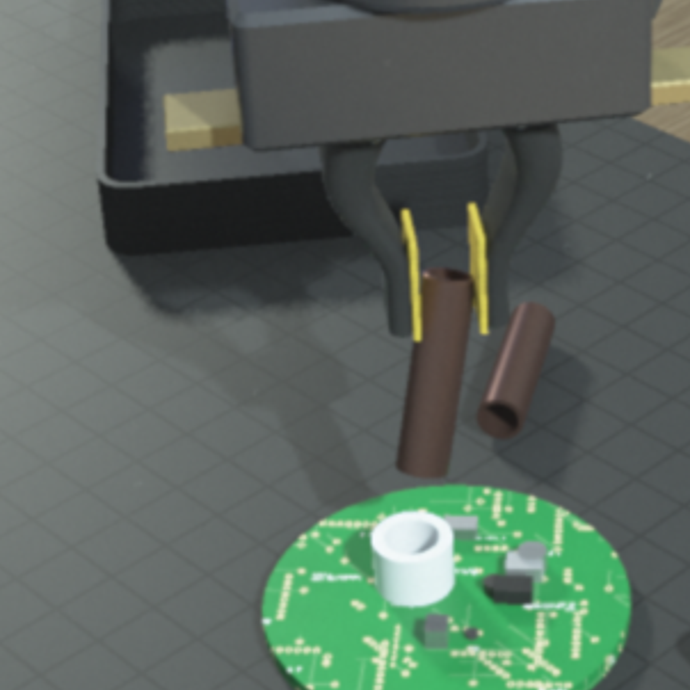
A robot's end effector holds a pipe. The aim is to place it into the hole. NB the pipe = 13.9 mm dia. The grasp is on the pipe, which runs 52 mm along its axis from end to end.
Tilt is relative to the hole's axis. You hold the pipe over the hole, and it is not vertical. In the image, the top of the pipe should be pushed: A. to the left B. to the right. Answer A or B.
A
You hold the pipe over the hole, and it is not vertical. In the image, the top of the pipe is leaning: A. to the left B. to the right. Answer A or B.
B
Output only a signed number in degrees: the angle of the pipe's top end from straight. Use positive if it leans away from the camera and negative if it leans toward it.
16
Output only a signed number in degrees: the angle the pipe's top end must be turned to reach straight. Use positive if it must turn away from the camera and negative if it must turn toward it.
-16
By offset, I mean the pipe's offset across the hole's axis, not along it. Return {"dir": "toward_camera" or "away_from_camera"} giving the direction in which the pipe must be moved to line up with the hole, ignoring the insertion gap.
{"dir": "toward_camera"}
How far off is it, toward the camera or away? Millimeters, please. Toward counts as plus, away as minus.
-5.3 mm
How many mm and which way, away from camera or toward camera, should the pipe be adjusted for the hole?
5.3 mm toward the camera.
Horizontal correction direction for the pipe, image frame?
left
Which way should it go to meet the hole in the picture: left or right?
Left
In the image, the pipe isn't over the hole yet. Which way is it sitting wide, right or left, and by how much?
Right, 3.5 mm
